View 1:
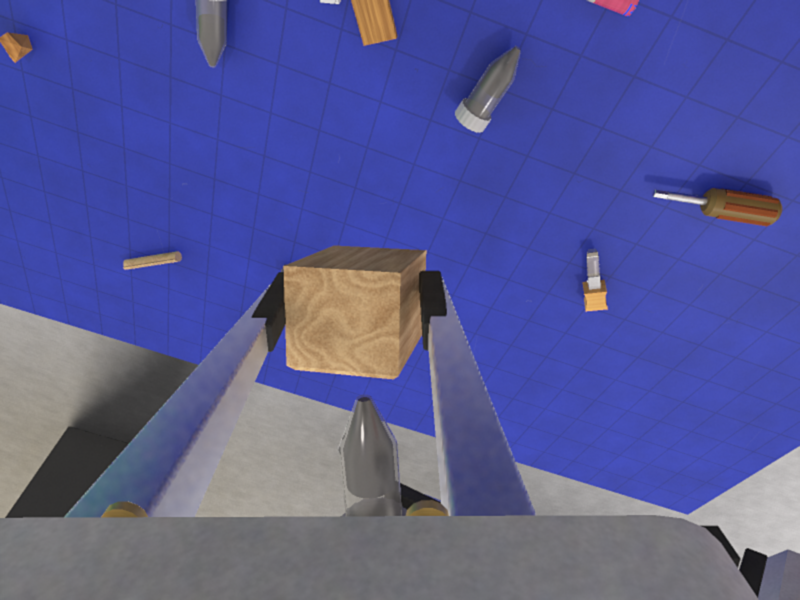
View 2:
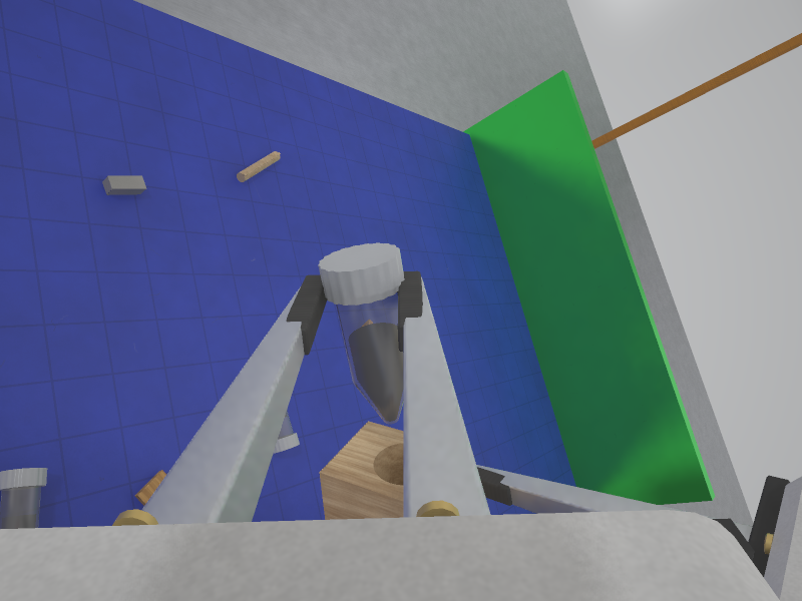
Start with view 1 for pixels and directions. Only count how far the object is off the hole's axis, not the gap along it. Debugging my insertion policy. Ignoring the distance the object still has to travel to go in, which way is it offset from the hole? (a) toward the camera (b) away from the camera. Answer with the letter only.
b

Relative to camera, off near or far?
Far

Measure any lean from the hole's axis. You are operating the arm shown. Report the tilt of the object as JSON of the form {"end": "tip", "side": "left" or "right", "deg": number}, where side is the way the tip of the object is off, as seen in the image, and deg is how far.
{"end": "tip", "side": "left", "deg": 5}

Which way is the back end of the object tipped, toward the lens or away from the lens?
Away from the lens
